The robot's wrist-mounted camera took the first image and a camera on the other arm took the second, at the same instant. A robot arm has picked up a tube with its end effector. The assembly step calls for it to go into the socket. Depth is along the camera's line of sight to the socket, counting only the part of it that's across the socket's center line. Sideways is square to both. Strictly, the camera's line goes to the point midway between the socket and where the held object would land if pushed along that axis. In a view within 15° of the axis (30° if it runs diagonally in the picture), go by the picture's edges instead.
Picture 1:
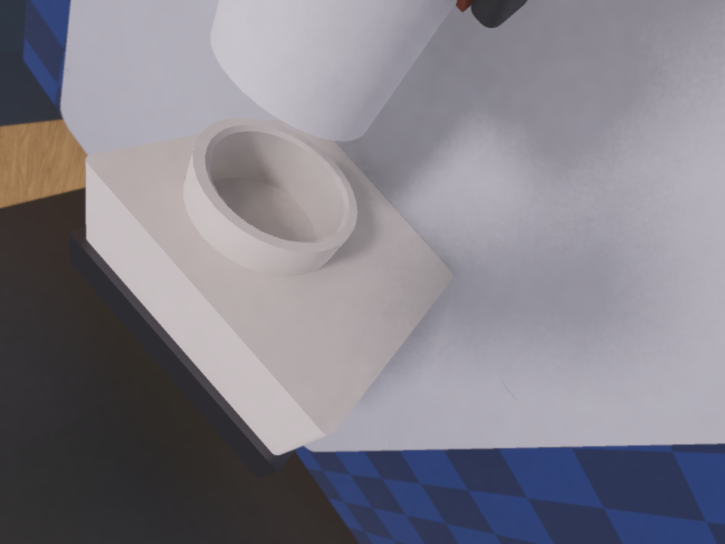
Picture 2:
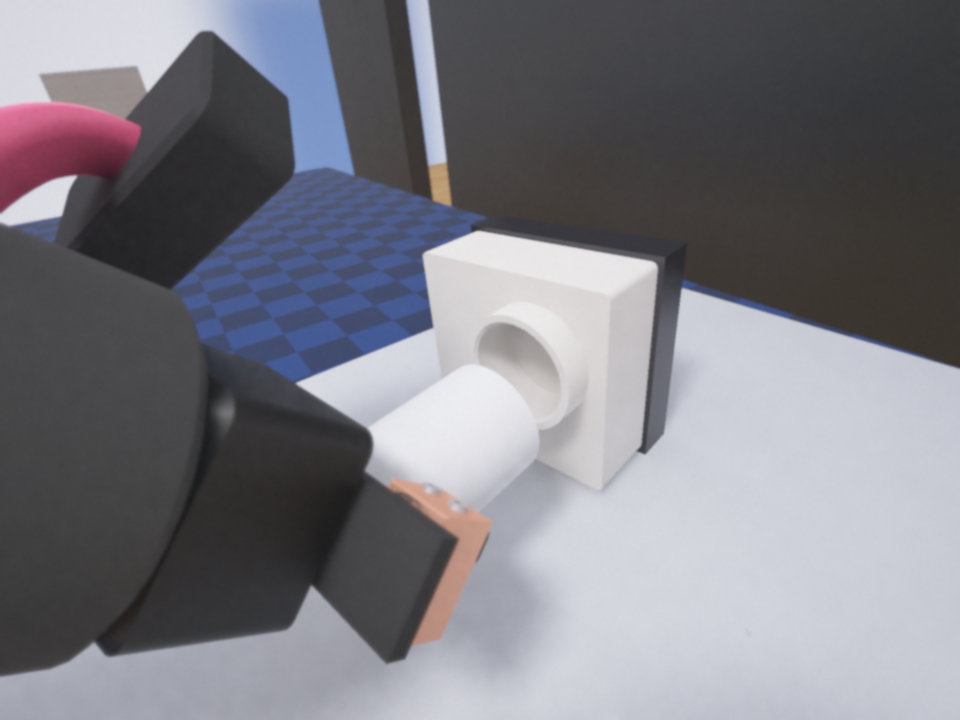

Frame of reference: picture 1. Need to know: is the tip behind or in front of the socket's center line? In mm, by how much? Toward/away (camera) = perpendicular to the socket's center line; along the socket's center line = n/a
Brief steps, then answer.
Picture 1: tip at (298,78), socket at (284,180)
Picture 2: tip at (491,417), socket at (514,374)
Let g be the gap along the axis, d the offset away from picture 1's camera, and s the offset to the right in picture 1
s ≈ -8.4 mm
In picture 1 it looks 22.5 mm out along the axis: 0.77 g + 0.64 d + 0.03 s = 22.5
In picture 2 it looks 7.4 mm across the axis (down is positive): 0.97 d - 0.25 s = 7.4
Solving: g = 25.0 mm, d = 5.5 mm
Answer: Behind, 5.5 mm
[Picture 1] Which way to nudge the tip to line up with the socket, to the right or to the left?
Right
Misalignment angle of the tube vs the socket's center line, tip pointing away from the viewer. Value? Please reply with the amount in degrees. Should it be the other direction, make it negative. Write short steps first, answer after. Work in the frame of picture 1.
If it were straight, the tube would be seen about 64° from end-on
It's seen about 65° from end-on
Its rear end leans 65 - 64 = 1° away from the viewer, so its tip points toward the viewer
Answer: -1
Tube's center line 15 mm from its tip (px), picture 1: (328,16)
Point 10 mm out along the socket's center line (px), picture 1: (299,155)
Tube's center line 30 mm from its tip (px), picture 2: (426,468)
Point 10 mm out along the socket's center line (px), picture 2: (497,386)
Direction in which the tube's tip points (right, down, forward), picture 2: [0.67, -0.44, 0.59]
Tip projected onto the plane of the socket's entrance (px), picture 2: (536,383)
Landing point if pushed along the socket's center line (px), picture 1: (263,154)
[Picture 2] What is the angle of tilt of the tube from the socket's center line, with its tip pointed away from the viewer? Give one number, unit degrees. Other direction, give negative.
-1
